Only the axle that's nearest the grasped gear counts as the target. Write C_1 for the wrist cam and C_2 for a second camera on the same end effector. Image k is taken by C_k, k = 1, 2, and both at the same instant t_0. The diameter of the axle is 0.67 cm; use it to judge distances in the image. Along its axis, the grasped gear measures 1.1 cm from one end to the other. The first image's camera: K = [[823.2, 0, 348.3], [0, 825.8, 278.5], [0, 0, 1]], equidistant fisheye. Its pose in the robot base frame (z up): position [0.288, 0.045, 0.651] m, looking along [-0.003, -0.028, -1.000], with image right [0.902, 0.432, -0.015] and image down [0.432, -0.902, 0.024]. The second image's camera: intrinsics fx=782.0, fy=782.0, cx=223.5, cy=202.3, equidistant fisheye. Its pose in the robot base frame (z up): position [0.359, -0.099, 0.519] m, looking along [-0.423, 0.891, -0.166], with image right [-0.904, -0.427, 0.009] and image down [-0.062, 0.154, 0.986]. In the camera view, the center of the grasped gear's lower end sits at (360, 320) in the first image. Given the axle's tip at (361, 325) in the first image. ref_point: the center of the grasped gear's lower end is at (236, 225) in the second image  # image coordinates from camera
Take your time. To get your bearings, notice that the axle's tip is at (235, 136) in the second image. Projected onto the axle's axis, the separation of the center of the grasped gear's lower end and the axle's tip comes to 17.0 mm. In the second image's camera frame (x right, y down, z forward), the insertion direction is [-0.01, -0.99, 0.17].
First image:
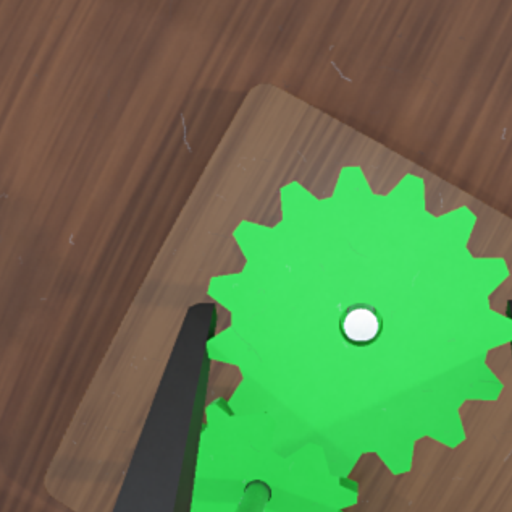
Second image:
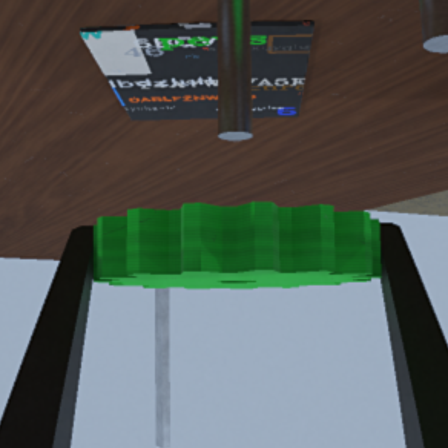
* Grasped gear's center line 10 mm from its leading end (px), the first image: (360, 324)
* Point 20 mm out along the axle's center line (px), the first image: (361, 334)
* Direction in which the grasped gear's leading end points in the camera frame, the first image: [0.02, -0.02, 1.00]
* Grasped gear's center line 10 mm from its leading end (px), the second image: (237, 277)
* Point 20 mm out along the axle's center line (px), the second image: (236, 239)
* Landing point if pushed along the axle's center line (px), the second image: (235, 139)
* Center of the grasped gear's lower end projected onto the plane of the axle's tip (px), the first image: (361, 314)

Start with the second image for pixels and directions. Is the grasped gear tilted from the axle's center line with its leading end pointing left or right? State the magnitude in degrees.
0 deg

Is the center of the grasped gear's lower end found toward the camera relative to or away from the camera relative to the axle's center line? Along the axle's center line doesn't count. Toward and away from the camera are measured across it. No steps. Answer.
Away

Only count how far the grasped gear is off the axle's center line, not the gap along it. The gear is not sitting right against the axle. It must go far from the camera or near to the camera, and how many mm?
Near to the camera, by 2.4 mm.
